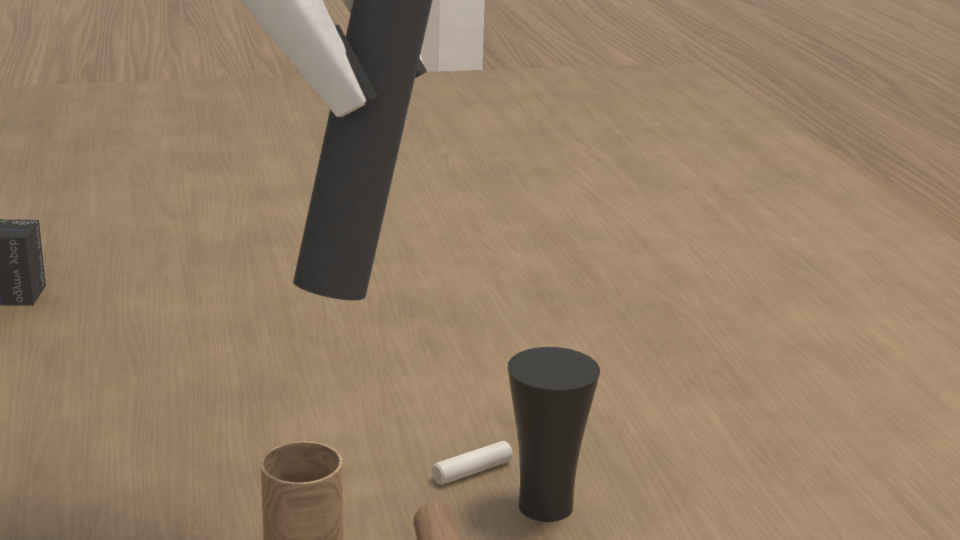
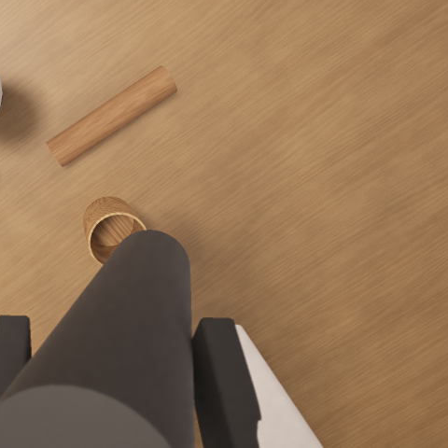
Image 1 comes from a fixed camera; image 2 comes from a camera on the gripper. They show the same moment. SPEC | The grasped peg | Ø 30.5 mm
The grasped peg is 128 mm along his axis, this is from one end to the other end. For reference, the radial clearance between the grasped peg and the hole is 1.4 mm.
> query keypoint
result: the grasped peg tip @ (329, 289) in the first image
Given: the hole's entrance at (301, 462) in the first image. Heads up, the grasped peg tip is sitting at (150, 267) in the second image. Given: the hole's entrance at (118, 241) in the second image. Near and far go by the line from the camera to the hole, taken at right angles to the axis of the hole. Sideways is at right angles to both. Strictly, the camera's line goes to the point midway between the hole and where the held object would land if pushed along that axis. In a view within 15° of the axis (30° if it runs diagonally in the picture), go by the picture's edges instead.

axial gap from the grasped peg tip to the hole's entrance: 87.3 mm
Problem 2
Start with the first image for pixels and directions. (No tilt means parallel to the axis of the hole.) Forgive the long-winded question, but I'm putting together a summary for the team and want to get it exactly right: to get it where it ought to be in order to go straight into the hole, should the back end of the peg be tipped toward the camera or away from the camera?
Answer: Toward
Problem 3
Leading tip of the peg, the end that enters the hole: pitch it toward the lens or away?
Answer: Away
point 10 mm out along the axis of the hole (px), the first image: (301, 442)
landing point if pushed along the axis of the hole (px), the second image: (119, 216)
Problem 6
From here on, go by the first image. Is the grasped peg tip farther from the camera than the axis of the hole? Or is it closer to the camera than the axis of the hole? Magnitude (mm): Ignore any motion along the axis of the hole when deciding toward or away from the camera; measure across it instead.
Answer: 8.2 mm closer
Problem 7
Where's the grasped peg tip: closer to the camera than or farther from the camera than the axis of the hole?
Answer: closer
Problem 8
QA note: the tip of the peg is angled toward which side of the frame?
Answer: Left
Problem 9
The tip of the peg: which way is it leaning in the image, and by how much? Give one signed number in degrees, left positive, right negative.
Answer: 13°
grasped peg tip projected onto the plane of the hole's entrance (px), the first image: (332, 470)
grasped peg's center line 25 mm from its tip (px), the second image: (144, 284)
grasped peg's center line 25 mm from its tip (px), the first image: (342, 230)
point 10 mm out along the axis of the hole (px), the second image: (120, 247)
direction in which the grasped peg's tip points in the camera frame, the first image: [-0.23, 0.96, 0.18]
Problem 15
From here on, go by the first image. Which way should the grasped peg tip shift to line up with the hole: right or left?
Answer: left
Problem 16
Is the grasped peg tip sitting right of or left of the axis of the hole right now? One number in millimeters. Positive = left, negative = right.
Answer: -13.3
